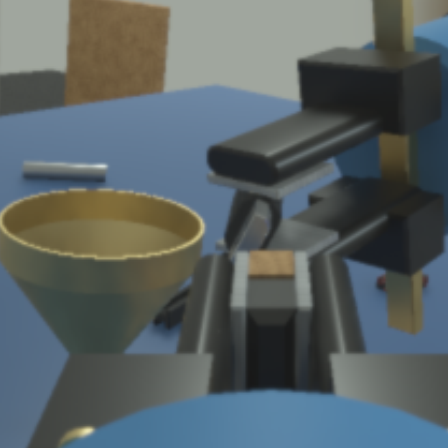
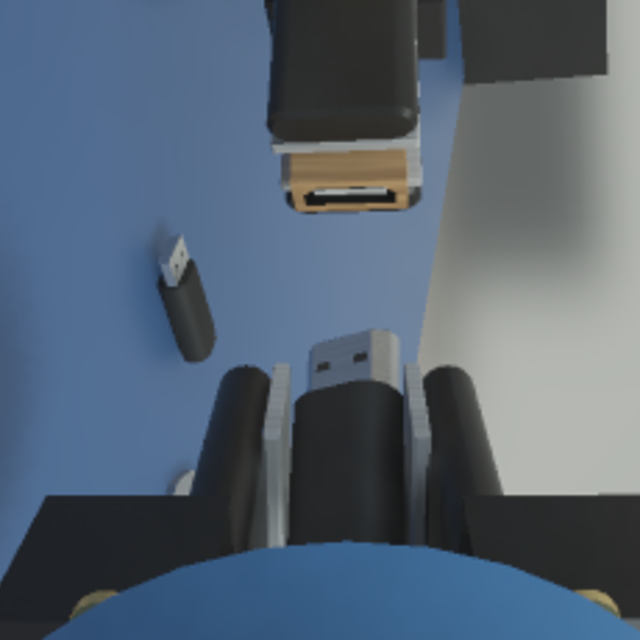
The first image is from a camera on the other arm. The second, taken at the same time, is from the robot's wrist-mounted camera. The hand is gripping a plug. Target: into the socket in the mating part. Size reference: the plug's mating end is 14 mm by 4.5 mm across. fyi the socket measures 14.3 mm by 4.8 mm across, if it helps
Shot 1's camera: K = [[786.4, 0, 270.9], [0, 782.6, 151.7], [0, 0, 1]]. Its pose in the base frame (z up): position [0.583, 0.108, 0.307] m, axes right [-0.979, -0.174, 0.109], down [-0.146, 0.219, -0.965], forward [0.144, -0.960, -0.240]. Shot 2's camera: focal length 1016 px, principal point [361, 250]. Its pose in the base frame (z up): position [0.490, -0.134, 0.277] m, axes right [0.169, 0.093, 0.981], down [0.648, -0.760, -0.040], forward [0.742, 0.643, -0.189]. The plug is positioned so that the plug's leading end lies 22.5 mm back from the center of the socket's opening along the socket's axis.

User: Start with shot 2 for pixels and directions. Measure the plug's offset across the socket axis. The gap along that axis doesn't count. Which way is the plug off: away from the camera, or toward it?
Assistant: away
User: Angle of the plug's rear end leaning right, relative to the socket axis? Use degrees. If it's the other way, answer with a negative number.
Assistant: -1
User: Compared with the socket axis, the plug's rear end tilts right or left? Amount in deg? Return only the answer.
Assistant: Left, 1°
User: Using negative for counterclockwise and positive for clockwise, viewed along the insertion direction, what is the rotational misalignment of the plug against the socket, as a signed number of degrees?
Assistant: -27°
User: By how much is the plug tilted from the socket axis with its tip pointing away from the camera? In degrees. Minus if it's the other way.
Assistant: 2
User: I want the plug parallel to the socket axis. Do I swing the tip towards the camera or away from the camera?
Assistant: Towards
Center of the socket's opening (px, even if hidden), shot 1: [271, 293]
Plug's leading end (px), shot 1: [250, 244]
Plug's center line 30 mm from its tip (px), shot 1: [257, 197]
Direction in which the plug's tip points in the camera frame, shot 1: [-0.03, 0.29, -0.96]
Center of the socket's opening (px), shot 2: [349, 195]
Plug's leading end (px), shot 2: [350, 341]
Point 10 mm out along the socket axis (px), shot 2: [349, 252]
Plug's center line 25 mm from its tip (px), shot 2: [346, 509]
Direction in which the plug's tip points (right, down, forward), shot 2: [0.02, -0.84, 0.54]
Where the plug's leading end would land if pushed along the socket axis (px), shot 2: [352, 211]
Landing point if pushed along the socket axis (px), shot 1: [247, 293]
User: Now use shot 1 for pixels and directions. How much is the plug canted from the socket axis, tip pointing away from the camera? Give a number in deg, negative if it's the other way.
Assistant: 0
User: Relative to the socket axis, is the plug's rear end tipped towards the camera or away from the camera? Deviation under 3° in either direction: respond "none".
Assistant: none
